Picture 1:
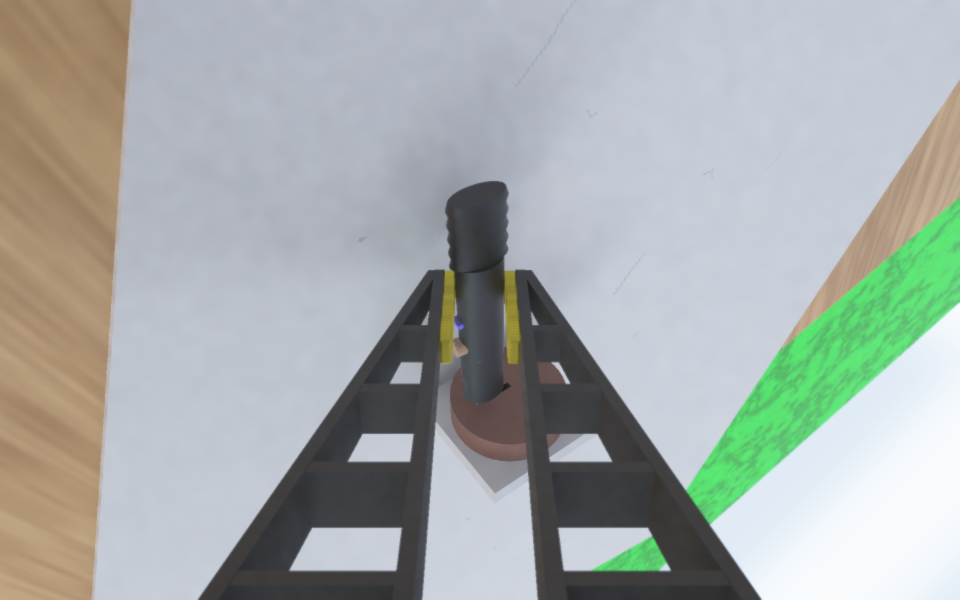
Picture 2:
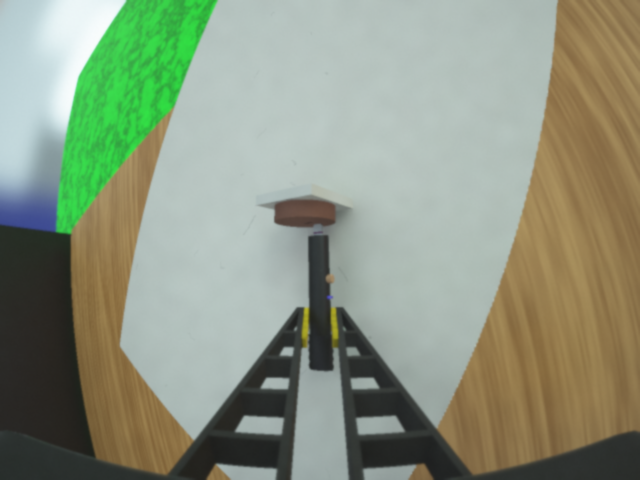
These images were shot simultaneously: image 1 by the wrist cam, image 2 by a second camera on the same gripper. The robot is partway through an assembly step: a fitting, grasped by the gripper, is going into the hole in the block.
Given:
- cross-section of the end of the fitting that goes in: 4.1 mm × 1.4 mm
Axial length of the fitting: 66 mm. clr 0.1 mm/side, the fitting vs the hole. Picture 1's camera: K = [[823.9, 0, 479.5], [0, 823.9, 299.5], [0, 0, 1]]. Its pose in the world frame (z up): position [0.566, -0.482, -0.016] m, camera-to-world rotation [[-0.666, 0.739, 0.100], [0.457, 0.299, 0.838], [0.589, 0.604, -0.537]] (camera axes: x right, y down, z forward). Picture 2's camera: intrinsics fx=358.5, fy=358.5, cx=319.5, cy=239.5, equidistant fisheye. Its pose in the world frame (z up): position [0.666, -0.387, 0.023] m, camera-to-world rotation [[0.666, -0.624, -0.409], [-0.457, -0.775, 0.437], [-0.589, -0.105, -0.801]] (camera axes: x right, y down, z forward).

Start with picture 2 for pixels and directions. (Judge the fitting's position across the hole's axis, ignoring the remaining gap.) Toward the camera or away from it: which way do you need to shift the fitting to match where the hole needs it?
Away
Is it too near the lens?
Yes
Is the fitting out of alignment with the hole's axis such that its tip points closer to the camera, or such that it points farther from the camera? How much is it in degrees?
Farther, 1 deg
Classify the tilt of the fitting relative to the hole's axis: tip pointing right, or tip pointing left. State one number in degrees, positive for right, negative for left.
-1
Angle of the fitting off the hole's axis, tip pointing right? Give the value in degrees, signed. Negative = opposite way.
-1
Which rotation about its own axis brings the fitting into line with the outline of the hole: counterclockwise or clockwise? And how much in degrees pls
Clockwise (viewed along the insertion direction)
Counterclockwise, 9 deg
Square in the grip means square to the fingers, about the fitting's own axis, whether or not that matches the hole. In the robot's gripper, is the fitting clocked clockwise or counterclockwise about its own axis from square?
Counterclockwise
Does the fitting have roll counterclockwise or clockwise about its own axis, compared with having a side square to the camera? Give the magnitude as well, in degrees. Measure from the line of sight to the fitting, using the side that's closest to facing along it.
Hard to tell from this view: probably between 21 deg counterclockwise and 73 deg counterclockwise. A closer look or another angle would help.
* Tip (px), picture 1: [483, 402]
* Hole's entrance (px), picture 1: [502, 388]
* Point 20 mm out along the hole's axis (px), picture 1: [504, 336]
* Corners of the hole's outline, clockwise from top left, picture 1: [493, 390], [507, 382], [511, 386], [497, 394]
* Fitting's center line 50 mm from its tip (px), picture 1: [478, 257]
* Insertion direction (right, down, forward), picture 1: [0.00, 0.66, 0.75]
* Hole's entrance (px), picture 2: [308, 223]
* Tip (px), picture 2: [318, 224]
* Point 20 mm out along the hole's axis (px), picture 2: [308, 265]
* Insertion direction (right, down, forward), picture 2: [0.00, -0.99, 0.13]
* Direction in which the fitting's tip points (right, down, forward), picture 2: [-0.02, -0.99, 0.15]
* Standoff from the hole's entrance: 1 mm
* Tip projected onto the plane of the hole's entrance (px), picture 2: [318, 221]
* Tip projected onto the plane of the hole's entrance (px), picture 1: [483, 405]
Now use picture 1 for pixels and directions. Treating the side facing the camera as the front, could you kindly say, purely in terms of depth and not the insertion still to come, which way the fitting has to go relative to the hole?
Toward the back
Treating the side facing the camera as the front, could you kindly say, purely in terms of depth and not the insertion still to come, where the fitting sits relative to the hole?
In front of it
